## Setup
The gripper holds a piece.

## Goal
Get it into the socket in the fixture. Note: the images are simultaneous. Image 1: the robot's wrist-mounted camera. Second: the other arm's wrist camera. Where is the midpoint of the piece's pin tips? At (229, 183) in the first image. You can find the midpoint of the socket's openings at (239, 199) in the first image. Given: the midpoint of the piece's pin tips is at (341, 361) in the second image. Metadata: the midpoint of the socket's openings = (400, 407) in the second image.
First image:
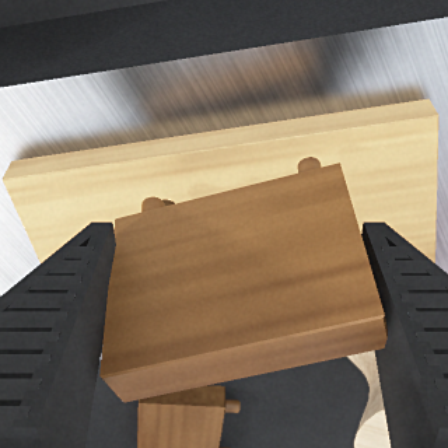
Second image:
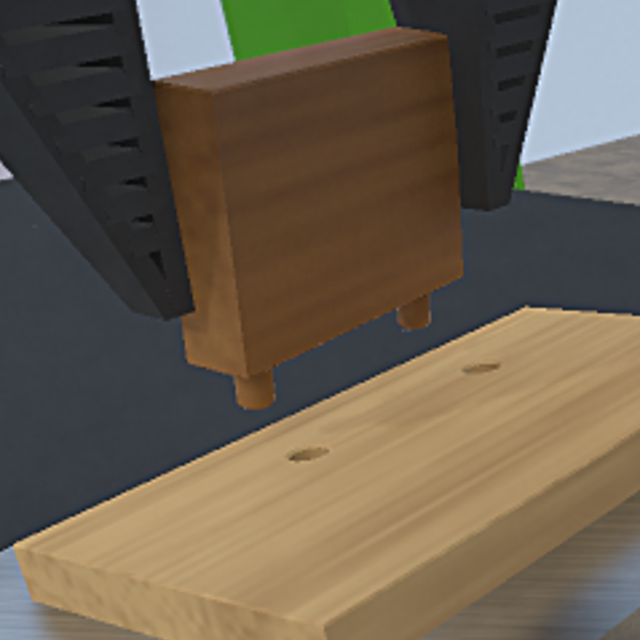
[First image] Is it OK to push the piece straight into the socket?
No. Swing the piece's tail end 3 deg left and 9 deg towards the camera, pivoting on its leading end. Turn it 7 deg clockwise, as seen from its tail end. Move the piece 2.3 mm right and 9.8 mm away from the camera. Then push it straight in.
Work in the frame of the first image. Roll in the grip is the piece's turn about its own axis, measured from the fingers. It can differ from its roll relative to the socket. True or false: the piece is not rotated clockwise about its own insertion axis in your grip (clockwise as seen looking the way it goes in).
True
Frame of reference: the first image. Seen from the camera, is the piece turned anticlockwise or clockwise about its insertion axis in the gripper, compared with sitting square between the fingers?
Anticlockwise
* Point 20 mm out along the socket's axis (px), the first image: (241, 252)
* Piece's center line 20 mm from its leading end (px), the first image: (235, 250)
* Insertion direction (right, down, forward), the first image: [-0.02, -0.54, 0.84]
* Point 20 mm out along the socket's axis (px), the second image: (373, 280)
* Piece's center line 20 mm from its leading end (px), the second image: (329, 235)
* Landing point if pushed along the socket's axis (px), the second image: (350, 402)
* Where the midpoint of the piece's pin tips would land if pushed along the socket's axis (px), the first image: (229, 167)
